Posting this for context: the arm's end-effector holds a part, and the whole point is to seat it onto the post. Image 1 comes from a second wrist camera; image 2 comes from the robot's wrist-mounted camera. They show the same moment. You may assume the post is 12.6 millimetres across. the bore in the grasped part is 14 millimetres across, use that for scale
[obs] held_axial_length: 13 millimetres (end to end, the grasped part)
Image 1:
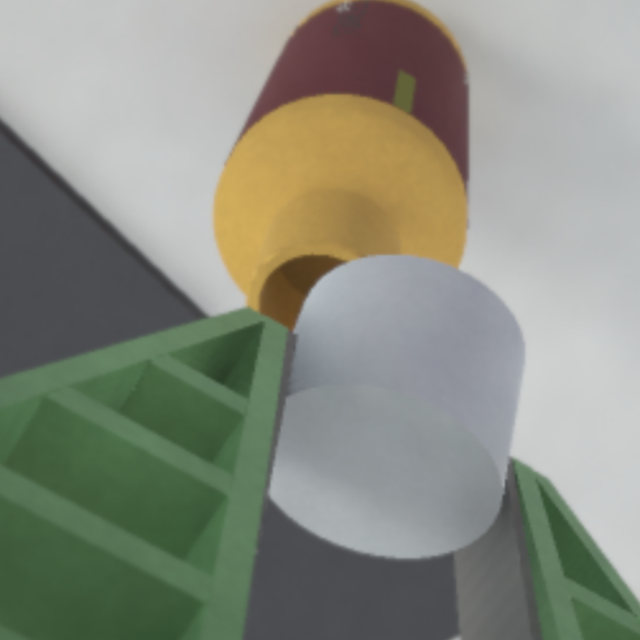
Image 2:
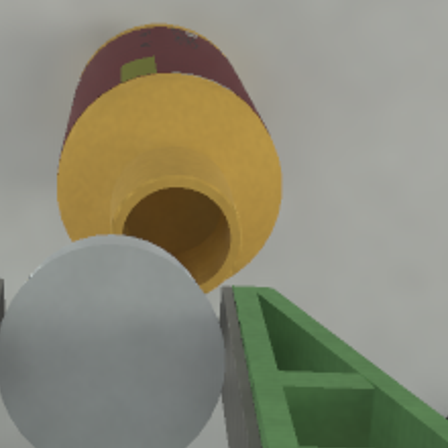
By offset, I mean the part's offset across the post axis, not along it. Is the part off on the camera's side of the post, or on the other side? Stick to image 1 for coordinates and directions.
the camera's side
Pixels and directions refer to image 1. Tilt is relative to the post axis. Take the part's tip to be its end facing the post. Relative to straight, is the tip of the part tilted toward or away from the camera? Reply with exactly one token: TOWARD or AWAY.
TOWARD
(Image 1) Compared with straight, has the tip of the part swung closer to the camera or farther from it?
closer
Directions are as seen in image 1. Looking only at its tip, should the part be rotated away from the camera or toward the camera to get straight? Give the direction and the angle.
Away from the camera, 15°
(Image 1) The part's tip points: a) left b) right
b
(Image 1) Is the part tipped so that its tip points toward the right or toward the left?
Its tip points toward the right.
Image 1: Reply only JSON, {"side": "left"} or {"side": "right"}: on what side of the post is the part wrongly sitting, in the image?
{"side": "right"}
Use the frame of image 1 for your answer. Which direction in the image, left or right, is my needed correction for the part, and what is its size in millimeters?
Left, 7.8 mm
